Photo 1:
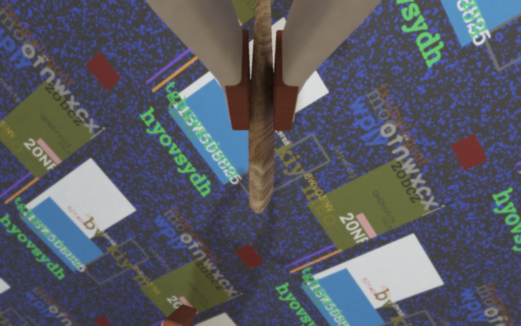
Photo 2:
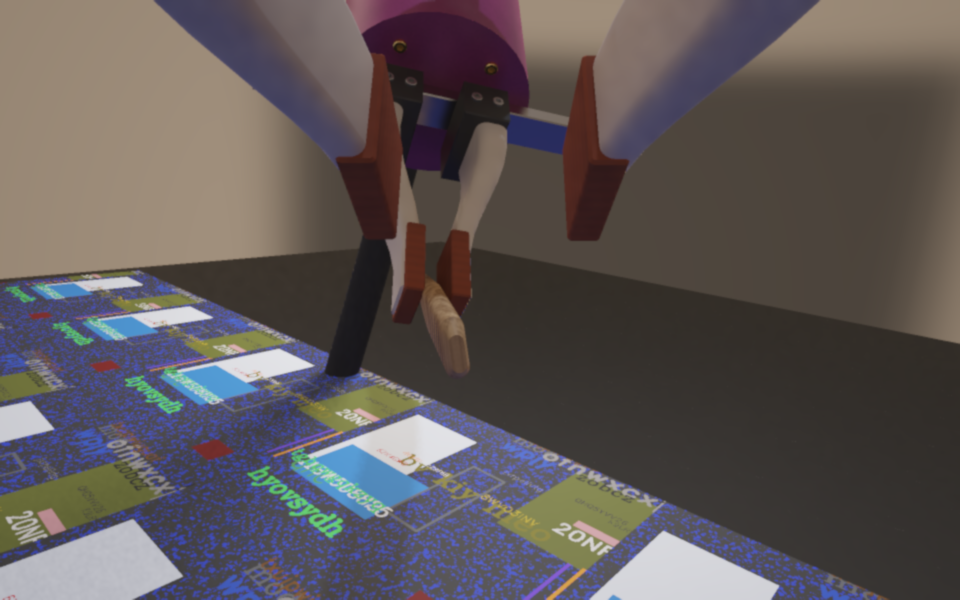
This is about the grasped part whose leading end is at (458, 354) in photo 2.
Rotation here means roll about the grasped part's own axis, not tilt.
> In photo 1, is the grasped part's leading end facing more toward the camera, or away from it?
Away
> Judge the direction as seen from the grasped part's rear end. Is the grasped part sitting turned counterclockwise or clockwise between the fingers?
Clockwise
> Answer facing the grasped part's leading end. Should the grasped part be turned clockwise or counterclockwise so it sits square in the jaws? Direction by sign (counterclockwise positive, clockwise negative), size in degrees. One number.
-19.0
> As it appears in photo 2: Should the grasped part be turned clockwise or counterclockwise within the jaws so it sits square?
Clockwise
